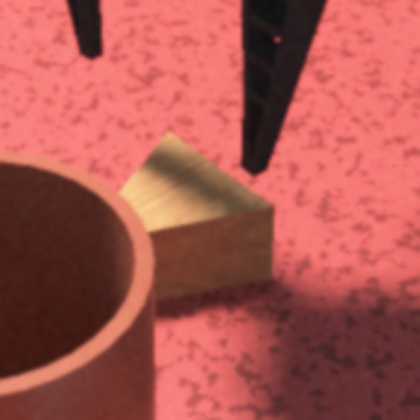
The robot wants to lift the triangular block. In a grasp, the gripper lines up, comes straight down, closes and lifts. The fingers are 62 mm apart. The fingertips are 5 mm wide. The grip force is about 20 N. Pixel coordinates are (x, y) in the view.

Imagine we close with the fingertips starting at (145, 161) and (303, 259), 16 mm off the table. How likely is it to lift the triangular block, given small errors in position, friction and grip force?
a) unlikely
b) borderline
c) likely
b
